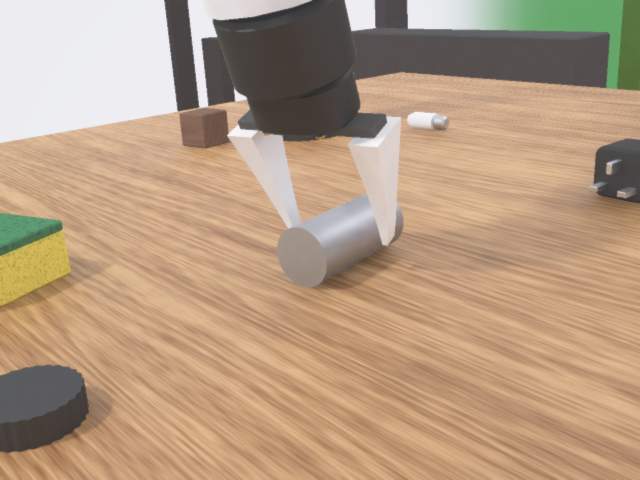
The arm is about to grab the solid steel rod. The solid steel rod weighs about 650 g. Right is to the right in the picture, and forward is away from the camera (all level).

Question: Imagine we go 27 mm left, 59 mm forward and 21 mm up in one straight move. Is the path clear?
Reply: No
